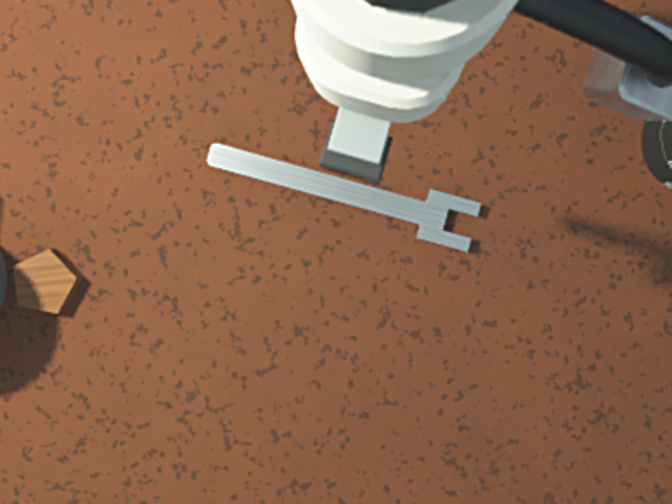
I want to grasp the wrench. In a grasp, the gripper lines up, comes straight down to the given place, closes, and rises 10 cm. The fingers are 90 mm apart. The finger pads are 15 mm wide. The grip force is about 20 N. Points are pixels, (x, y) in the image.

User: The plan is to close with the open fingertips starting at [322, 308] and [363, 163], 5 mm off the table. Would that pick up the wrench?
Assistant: Yes.
